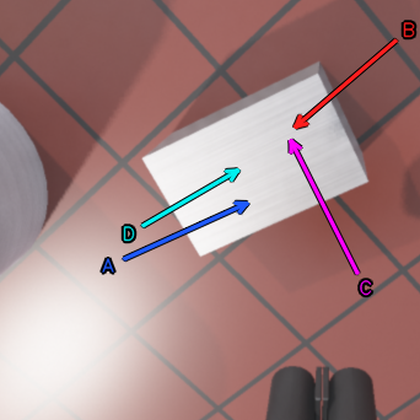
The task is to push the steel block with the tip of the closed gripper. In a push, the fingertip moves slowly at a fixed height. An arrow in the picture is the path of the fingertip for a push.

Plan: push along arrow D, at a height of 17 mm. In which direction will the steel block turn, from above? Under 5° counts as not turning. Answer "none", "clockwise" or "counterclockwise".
none
